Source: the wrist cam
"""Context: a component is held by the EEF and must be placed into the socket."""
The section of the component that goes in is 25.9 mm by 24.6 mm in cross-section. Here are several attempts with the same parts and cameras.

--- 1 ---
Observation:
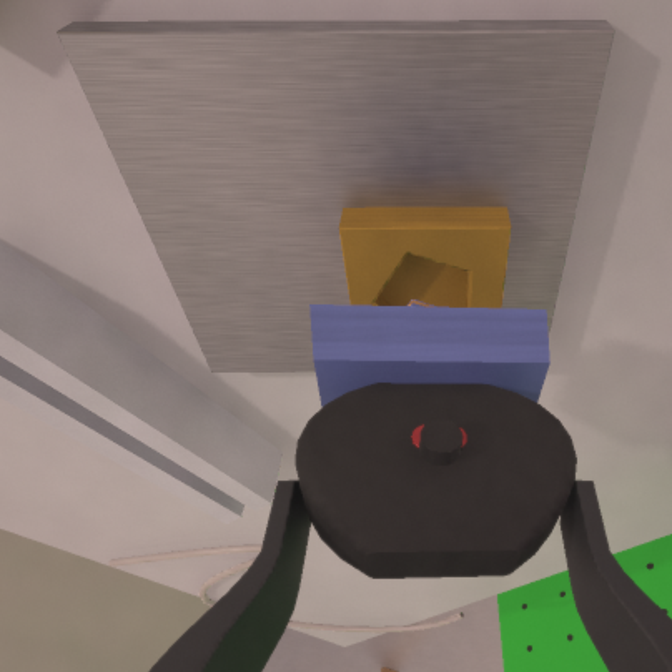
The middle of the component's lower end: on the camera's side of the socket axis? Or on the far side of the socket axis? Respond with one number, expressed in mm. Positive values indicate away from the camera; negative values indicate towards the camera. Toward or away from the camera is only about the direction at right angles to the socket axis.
-5
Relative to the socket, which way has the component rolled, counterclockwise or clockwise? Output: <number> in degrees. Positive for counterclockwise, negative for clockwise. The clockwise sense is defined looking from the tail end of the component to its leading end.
-3
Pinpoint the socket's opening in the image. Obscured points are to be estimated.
[426, 303]

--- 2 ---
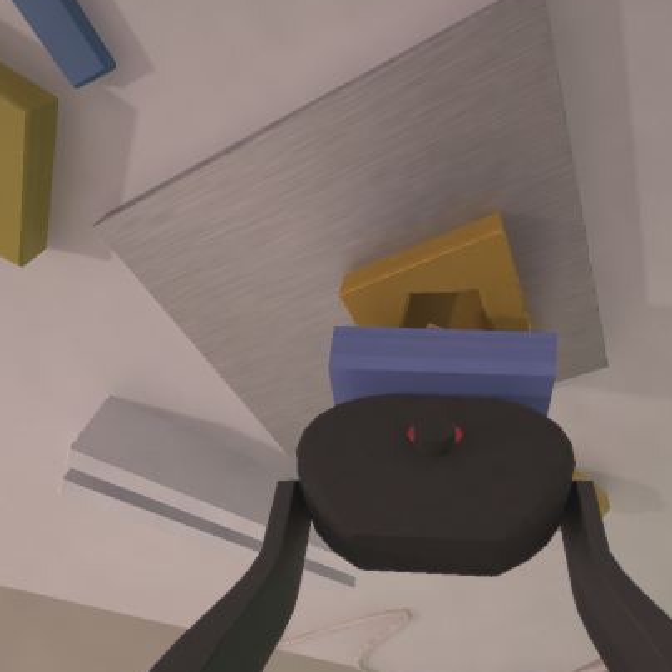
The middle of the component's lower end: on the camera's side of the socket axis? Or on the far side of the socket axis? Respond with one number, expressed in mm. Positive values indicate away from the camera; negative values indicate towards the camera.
+3
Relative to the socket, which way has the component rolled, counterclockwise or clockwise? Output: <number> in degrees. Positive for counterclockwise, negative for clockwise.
-22
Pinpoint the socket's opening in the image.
[446, 336]

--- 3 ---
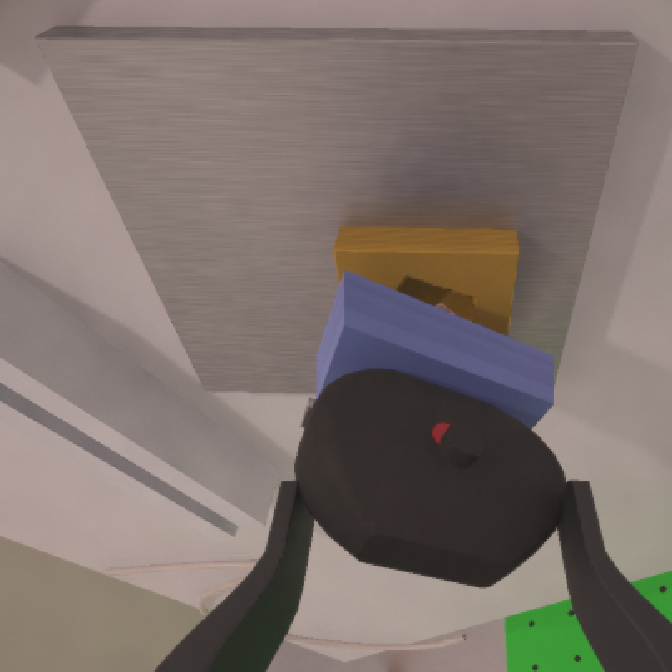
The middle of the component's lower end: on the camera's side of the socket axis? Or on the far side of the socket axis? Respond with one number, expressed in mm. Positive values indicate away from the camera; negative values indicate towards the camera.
-2
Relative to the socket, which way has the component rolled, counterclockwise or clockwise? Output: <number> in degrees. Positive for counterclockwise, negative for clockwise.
-25
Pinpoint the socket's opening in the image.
[427, 329]

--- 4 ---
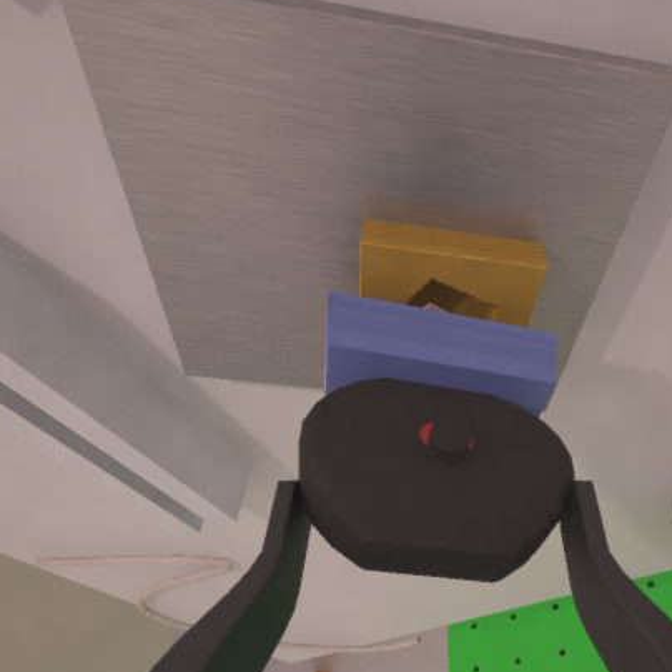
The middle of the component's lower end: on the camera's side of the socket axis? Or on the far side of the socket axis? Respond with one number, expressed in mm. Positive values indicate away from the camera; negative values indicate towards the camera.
-1
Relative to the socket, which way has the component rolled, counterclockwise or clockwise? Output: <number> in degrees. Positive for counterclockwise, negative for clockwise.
-4
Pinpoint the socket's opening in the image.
[442, 333]

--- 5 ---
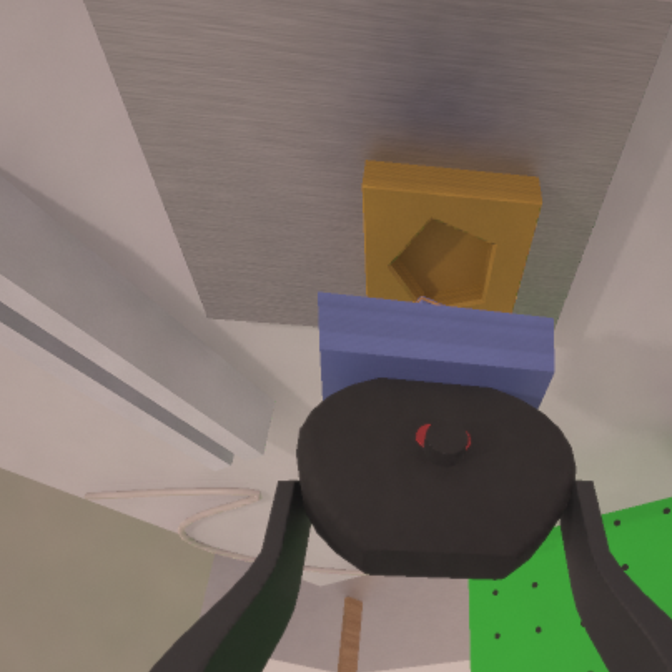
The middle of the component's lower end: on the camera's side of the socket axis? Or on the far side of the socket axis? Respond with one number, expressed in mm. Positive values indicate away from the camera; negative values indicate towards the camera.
0
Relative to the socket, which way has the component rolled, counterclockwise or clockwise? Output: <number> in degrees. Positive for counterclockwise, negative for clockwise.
-3
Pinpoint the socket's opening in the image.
[444, 271]

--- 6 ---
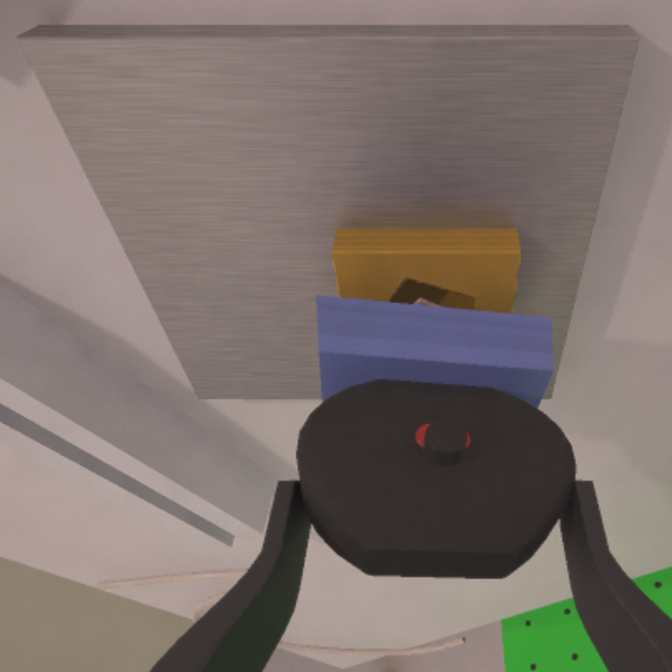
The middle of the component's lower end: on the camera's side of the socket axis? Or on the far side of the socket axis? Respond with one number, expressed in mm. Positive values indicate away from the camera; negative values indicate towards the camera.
-3
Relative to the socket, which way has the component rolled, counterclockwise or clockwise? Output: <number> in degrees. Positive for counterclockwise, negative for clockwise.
-8
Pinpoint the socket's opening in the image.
[427, 331]

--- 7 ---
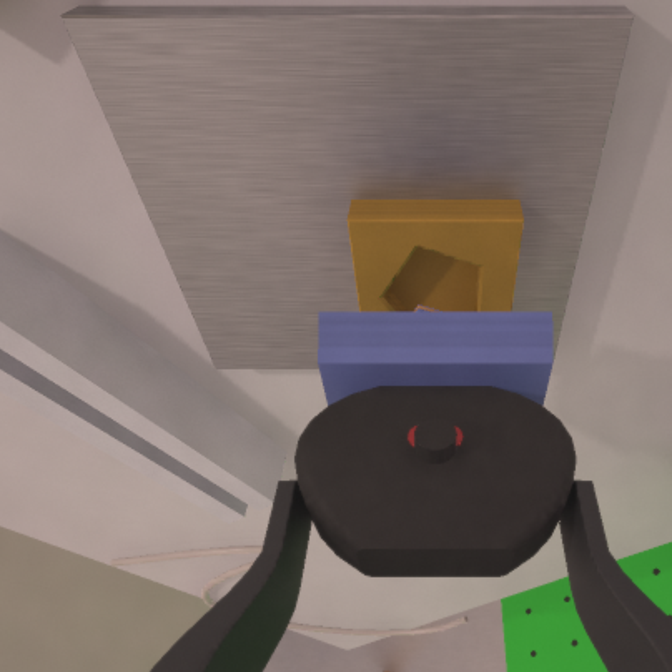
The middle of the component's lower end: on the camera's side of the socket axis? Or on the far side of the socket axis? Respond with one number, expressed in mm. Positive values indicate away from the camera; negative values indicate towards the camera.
0
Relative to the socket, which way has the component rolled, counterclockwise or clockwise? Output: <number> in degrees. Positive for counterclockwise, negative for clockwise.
0
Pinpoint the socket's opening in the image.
[435, 298]

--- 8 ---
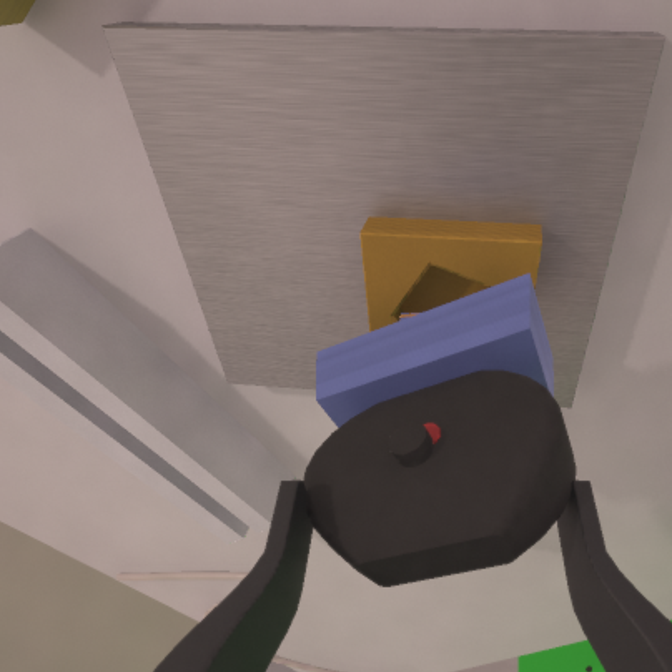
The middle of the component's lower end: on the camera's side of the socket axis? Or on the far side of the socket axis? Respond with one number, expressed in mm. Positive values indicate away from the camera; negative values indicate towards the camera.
+1
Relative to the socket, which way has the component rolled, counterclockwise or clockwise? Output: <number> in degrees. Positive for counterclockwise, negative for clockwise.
+22
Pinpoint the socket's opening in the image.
[447, 320]
